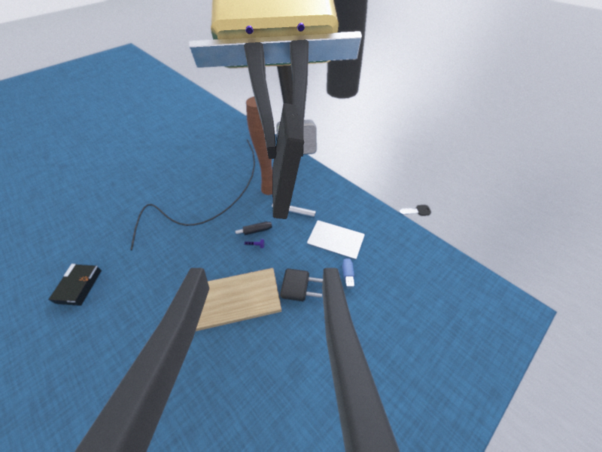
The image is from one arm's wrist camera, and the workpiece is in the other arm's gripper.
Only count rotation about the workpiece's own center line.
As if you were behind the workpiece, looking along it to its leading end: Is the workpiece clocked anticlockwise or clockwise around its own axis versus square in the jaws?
anticlockwise

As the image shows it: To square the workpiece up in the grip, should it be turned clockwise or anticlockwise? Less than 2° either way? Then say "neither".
anticlockwise

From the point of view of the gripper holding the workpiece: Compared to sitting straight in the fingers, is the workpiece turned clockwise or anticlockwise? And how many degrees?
anticlockwise, 14°

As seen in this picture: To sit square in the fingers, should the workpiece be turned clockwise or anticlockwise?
anticlockwise
